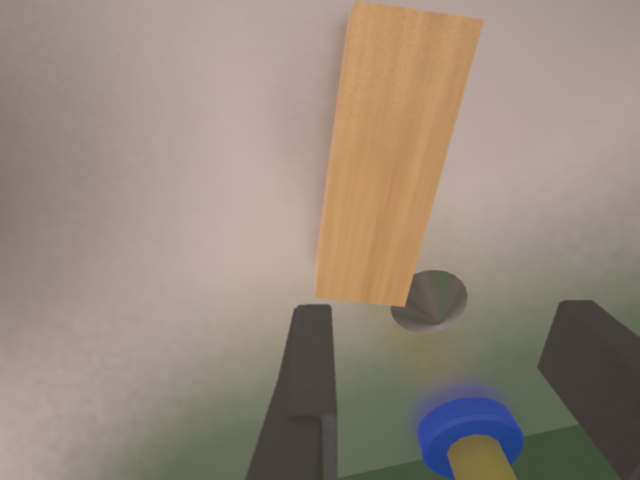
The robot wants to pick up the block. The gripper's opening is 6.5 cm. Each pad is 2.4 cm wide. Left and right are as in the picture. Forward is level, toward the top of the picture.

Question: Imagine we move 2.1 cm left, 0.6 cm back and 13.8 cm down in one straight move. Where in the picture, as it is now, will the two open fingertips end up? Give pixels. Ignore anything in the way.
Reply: [293, 203] and [390, 202]

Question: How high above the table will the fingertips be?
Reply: -0.5 cm

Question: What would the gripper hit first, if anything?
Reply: The block

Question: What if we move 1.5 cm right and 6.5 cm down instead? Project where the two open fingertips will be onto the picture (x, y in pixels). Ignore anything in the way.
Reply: [359, 244] and [497, 242]

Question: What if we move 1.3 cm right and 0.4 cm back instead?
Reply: [373, 348] and [585, 345]

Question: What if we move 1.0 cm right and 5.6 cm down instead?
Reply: [350, 253] and [495, 251]

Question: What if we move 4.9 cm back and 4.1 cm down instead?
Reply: [327, 360] and [464, 358]

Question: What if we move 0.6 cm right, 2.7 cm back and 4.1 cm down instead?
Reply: [340, 323] and [486, 321]

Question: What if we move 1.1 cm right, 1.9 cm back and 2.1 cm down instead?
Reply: [357, 340] and [527, 337]

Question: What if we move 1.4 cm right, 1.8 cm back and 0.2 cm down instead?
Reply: [371, 378] and [568, 375]
